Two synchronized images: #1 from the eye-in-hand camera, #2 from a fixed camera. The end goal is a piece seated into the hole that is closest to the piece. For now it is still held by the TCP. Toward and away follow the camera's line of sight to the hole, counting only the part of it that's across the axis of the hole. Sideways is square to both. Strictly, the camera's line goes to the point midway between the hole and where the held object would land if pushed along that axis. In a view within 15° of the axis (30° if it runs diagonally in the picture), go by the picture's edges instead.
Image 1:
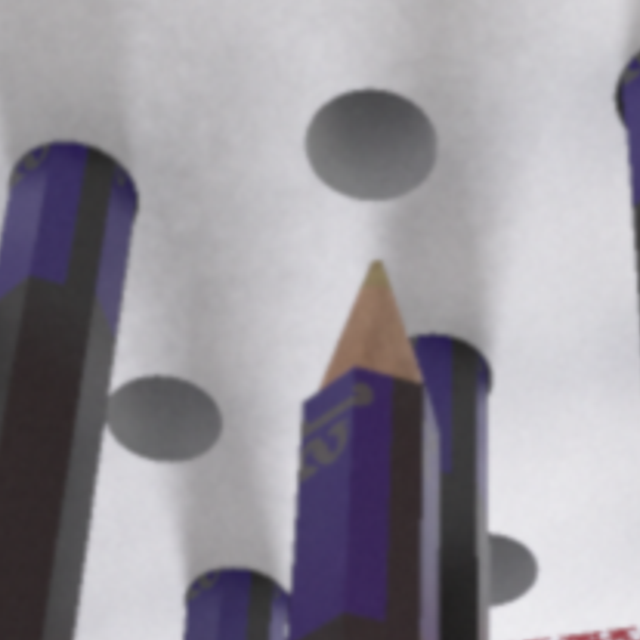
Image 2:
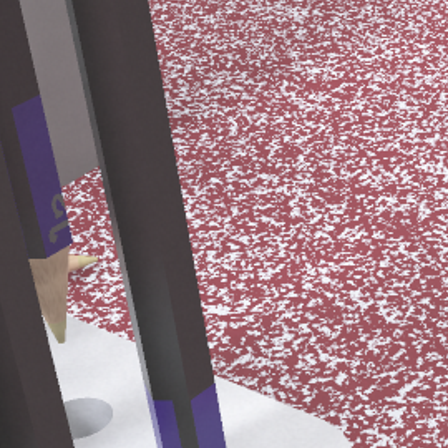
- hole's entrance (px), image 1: (371, 146)
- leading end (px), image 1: (376, 264)
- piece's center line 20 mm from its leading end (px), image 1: (370, 448)
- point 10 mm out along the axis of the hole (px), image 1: (368, 225)
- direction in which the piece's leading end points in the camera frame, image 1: [0.01, -0.80, 0.60]
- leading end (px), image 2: (61, 341)
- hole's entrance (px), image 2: (77, 418)
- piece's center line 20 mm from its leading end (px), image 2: (33, 224)
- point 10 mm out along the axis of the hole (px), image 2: (65, 365)
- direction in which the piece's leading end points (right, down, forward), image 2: [0.03, 0.83, 0.56]
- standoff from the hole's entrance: 14.6 mm
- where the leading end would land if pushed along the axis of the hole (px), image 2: (80, 420)
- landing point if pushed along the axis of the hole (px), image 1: (381, 146)
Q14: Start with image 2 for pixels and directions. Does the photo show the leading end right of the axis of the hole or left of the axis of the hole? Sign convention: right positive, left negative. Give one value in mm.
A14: 0.3
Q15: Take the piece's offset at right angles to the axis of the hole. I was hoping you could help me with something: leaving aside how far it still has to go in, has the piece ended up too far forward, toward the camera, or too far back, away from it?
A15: forward
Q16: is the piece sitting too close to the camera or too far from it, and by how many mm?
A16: too close to the camera, 0.7 mm
